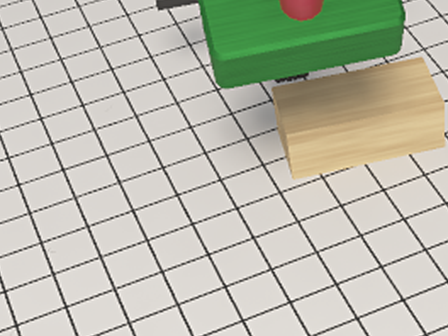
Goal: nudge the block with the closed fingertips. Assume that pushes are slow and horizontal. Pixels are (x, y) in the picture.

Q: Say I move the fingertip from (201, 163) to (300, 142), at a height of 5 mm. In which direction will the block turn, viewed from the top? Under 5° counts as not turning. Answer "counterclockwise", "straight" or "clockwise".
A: straight

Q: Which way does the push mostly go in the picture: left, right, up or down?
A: right
